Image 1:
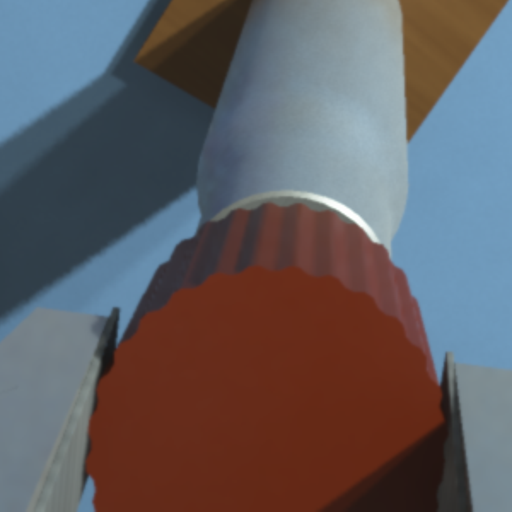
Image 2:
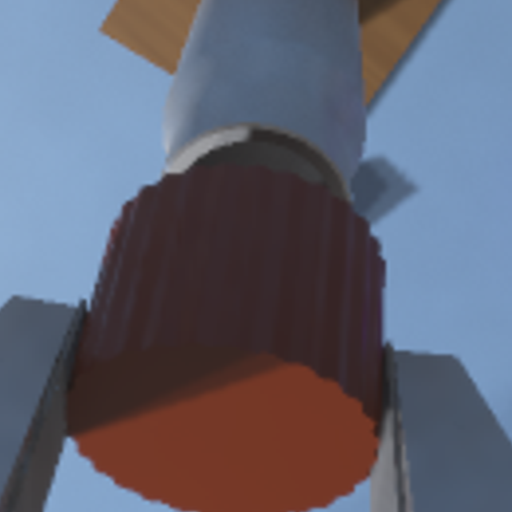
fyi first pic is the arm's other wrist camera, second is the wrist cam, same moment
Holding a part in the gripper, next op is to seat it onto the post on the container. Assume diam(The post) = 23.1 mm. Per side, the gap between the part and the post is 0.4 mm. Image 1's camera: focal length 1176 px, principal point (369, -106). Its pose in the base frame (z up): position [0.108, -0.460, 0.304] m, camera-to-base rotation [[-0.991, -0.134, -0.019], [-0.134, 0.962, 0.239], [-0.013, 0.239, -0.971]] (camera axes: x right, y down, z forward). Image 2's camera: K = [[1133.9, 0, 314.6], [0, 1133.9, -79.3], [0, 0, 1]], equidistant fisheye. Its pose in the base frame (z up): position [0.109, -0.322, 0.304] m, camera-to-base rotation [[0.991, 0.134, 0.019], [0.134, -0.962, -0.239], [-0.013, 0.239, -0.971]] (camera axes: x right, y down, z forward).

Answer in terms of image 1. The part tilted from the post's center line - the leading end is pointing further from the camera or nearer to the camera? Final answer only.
further

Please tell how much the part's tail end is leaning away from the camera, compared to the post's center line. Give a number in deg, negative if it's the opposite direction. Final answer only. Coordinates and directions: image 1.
-16.1

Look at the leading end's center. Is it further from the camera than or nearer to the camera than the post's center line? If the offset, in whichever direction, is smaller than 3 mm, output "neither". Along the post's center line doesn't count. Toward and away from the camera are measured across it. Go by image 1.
neither

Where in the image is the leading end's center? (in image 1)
(278, 349)

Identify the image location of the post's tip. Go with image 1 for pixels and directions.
(287, 286)

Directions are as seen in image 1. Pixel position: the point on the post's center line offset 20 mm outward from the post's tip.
(270, 405)

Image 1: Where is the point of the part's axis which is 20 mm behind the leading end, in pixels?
(270, 432)

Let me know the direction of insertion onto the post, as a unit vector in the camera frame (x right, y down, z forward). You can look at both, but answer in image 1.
[0.01, -0.24, 0.97]

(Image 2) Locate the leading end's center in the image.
(245, 265)

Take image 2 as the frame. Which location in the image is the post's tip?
(252, 214)

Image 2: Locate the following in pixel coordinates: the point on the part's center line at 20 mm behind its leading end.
(223, 415)

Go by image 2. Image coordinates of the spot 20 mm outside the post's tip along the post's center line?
(240, 308)

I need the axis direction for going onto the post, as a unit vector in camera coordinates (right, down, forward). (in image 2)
[0.01, -0.24, 0.97]

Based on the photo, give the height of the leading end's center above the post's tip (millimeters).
11.4 mm

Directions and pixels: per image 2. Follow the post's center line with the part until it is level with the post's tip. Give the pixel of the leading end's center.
(252, 214)

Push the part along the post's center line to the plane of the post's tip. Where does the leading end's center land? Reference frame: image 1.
(287, 286)

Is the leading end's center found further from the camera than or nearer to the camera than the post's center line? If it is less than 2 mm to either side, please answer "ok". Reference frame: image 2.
ok
